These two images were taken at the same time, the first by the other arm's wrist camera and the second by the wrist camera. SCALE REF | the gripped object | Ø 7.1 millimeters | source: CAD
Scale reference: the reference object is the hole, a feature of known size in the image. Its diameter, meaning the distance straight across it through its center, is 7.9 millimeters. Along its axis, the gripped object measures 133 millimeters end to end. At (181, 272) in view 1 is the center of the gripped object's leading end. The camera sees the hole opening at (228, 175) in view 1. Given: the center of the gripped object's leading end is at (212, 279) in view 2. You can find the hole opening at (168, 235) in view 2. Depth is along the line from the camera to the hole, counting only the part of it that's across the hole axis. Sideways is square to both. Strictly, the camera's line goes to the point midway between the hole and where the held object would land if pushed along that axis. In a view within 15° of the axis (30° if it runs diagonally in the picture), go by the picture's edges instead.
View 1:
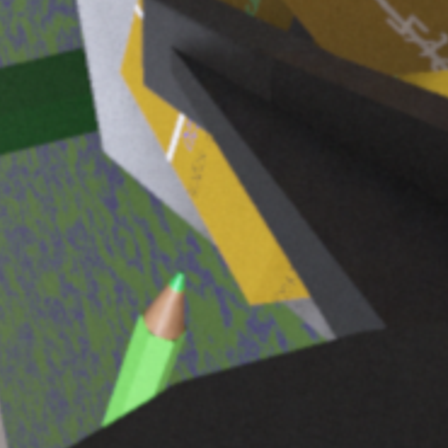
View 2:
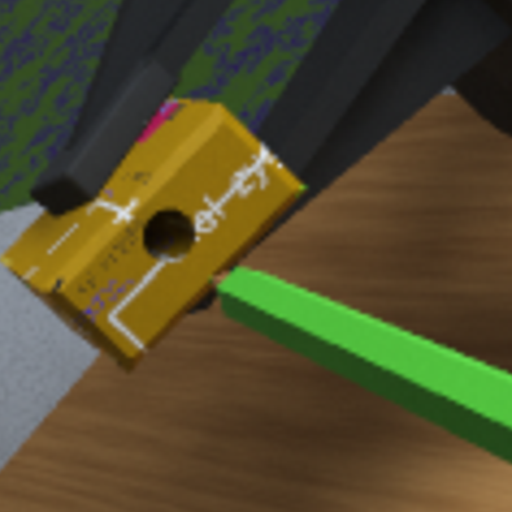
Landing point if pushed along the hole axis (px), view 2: (158, 255)
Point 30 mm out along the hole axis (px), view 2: (233, 262)
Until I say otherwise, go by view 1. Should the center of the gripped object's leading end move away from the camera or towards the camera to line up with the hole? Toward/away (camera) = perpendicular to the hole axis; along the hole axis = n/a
Towards
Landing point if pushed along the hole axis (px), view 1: (223, 156)
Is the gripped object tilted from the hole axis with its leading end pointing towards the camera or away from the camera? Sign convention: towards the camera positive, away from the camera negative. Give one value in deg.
0.1
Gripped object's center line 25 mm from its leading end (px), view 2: (277, 309)
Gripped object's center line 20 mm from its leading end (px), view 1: (154, 347)
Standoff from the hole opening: 25.8 mm
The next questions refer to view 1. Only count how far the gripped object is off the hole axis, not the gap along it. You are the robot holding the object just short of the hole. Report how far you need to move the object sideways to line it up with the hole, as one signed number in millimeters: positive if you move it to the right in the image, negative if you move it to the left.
+1.2 mm
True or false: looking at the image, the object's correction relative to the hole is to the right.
True
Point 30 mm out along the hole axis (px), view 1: (178, 307)
